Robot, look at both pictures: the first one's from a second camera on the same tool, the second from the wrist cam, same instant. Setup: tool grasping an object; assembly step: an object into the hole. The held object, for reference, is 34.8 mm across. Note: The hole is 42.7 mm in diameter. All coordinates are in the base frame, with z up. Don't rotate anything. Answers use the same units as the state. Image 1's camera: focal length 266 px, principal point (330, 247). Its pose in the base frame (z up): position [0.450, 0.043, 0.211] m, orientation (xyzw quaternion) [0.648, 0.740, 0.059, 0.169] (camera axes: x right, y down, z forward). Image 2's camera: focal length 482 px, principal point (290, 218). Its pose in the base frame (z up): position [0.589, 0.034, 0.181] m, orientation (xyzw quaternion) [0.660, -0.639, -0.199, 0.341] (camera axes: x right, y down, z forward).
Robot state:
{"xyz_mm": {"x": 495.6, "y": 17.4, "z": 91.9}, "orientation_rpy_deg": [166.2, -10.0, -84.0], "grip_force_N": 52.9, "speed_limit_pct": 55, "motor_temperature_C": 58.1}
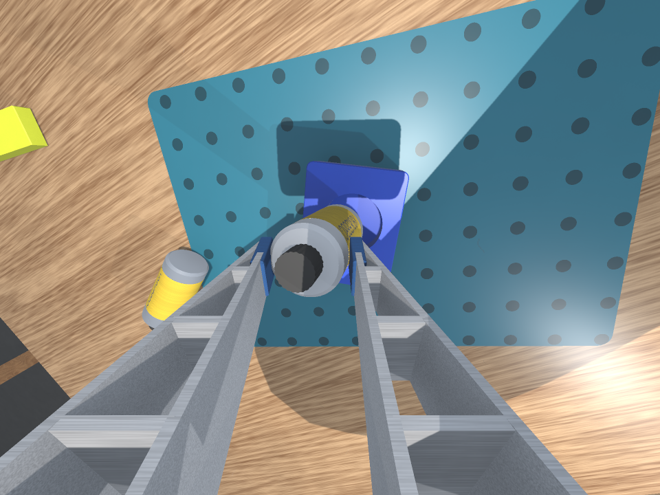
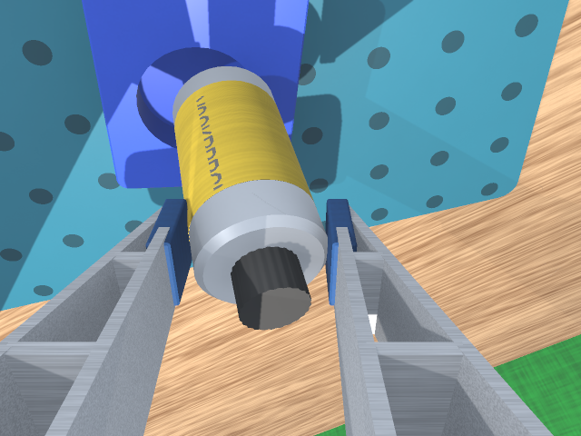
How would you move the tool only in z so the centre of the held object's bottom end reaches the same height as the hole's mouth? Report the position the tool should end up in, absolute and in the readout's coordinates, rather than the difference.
{"x": 495.6, "y": 17.4, "z": 83.6}
